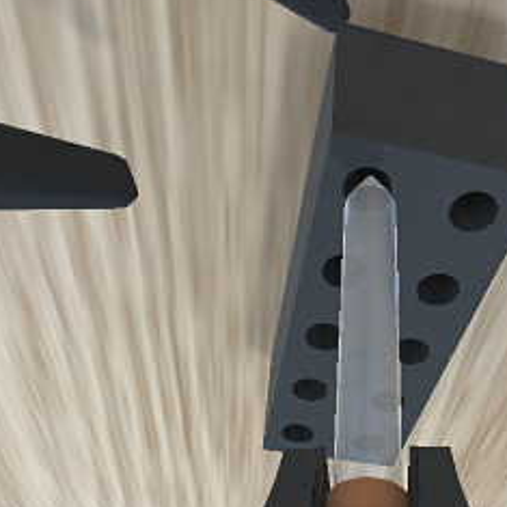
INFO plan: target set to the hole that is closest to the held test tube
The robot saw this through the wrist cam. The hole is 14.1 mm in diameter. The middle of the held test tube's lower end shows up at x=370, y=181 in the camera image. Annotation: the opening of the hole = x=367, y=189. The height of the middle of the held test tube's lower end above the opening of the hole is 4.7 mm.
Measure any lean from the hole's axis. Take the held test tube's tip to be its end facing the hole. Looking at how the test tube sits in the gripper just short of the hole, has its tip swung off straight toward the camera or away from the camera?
Its tip has swung 4.7° away from the camera.
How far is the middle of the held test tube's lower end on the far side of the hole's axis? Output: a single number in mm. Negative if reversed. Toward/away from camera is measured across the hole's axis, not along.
-6.1
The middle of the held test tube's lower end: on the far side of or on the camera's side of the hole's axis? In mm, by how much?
camera's side, 6.1 mm
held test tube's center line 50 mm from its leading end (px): x=369, y=310
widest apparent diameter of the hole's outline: 51 px
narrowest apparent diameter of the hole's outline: 43 px
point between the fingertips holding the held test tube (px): x=368, y=468
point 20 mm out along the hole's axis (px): x=367, y=240
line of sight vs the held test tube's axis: 32.6°
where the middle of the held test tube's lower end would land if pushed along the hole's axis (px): x=370, y=170
